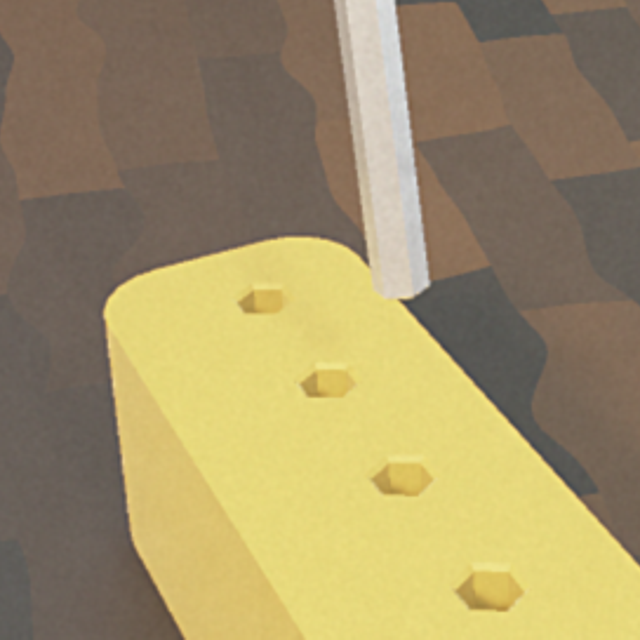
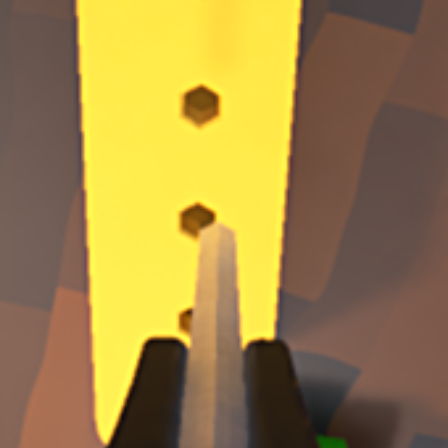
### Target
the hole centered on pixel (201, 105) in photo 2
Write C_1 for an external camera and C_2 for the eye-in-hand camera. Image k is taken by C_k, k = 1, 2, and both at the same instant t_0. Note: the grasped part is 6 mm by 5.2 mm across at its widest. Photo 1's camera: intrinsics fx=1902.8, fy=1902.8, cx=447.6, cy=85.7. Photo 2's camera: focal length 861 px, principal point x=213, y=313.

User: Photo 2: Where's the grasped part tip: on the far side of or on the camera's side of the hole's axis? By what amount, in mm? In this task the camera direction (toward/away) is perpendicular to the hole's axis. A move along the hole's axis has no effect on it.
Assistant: far side, 14 mm

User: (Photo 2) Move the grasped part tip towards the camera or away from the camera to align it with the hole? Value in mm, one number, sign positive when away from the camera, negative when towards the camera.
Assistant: -14

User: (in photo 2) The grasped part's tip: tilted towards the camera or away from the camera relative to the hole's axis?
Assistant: away

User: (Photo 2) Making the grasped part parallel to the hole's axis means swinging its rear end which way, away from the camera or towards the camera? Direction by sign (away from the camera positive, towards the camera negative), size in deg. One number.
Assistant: 11

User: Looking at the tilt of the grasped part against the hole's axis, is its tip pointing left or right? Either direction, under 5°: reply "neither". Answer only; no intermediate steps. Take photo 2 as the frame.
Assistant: neither

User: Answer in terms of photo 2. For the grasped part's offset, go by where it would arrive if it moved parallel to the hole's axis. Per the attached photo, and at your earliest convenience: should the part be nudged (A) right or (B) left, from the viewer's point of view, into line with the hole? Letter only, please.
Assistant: B

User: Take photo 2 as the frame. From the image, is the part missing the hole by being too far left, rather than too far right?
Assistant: No

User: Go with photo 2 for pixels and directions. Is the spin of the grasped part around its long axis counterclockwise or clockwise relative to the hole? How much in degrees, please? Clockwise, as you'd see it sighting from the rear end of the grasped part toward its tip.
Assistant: counterclockwise, 1°
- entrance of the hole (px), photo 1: x=328, y=380
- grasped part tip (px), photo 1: x=401, y=290
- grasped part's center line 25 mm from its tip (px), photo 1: x=372, y=61
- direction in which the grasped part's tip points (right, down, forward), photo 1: [0.11, 0.95, 0.27]
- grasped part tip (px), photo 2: x=218, y=240
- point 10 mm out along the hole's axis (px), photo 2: x=199, y=126
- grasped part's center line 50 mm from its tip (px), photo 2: x=215, y=378
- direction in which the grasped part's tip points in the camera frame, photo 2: [0.01, -0.34, 0.94]
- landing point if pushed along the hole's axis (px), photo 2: x=219, y=191
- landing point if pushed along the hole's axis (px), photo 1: x=407, y=437

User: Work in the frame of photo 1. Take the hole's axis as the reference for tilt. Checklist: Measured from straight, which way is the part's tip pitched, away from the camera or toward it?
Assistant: The tip is pitched 10° toward the camera.

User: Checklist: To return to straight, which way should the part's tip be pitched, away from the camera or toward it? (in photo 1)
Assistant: The tip should be pitched 10° away from the camera.
